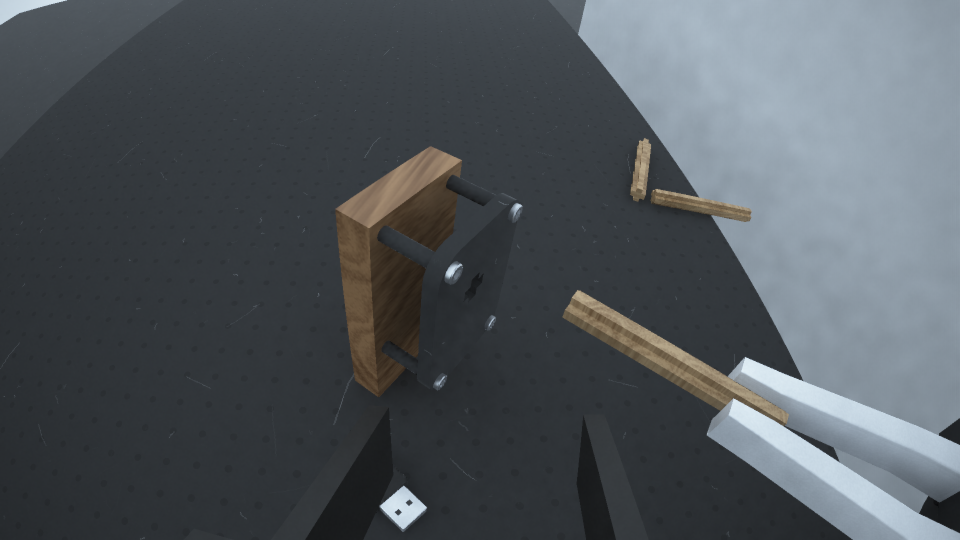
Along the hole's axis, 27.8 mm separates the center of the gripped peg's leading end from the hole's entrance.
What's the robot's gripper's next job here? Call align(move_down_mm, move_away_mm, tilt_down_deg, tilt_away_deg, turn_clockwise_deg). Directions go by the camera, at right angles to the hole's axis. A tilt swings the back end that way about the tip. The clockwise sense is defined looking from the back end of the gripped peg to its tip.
align(10.2, -9.6, -2, 2, 3)
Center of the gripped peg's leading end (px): (571, 303)
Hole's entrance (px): (473, 287)
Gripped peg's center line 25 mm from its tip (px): (639, 343)
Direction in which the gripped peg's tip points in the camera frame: [-0.81, -0.48, 0.33]
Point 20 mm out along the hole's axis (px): (529, 318)
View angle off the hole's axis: 72.9°
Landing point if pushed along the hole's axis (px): (496, 263)
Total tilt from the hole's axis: 2.6°
